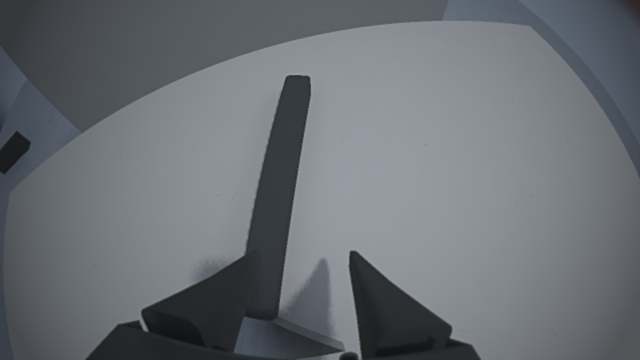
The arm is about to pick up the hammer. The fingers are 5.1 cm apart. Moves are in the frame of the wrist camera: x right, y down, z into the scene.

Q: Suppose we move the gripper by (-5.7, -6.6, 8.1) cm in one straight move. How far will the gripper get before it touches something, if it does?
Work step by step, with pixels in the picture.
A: Path of the gripper's tip: (304, 259) to (247, 157)
Height above the table: 4.5 cm to -0.2 cm
After 7.8 cm, a finger hits the hammer at (293, 177).
Answer: About 7.8 cm
